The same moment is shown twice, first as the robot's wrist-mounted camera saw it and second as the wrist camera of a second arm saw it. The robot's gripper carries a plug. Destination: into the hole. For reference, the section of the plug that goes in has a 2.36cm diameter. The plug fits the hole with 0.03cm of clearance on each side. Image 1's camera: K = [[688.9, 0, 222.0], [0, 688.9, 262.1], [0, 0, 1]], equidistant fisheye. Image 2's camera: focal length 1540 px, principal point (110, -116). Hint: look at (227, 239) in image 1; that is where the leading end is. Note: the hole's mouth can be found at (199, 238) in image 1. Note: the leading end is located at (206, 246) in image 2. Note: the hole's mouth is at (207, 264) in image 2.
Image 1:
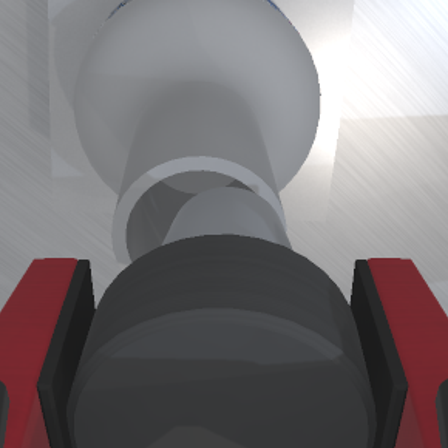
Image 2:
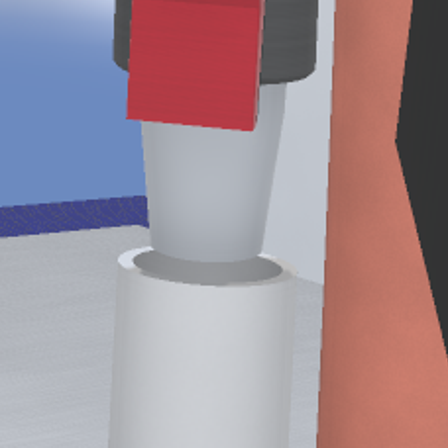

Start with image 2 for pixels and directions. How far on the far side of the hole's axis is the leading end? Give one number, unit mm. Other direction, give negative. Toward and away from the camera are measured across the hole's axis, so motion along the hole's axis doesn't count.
4.6

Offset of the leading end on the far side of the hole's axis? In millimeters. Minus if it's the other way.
4.6

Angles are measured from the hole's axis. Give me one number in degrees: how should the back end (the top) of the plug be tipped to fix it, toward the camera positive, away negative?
-3.4°

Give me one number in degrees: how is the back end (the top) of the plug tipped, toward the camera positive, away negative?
+3.4°
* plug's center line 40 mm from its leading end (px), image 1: (221, 405)
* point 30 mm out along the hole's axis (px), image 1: (201, 349)
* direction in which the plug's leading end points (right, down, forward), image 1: [0.02, -0.49, 0.87]
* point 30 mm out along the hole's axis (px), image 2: (216, 78)
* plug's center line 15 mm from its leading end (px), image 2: (209, 156)
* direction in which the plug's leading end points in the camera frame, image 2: [-0.04, 1.00, 0.04]
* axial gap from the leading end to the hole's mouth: 1.9 mm
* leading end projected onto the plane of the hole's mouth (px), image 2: (205, 258)
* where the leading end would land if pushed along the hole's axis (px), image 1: (227, 233)

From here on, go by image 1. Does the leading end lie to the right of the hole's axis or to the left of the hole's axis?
right

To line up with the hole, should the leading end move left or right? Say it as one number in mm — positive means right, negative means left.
-4.6
